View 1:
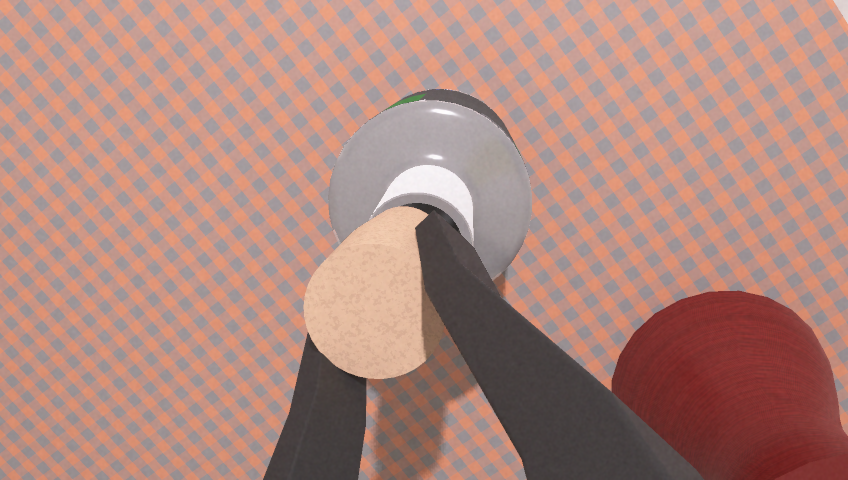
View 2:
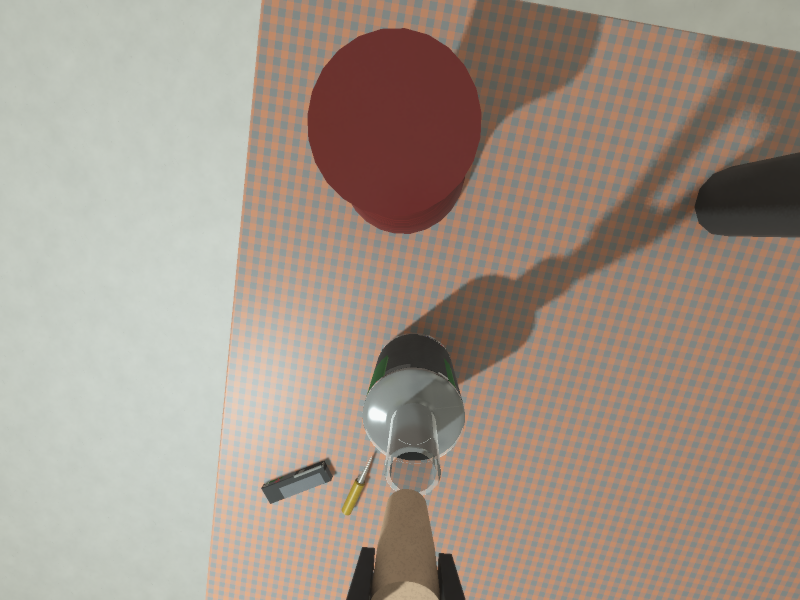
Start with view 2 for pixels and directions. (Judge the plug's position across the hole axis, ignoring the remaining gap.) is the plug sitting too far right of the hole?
no

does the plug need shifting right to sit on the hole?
yes

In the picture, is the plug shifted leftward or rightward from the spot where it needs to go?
It's shifted leftward.

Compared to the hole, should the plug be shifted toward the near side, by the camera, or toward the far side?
Toward the near side, 4.6 mm.
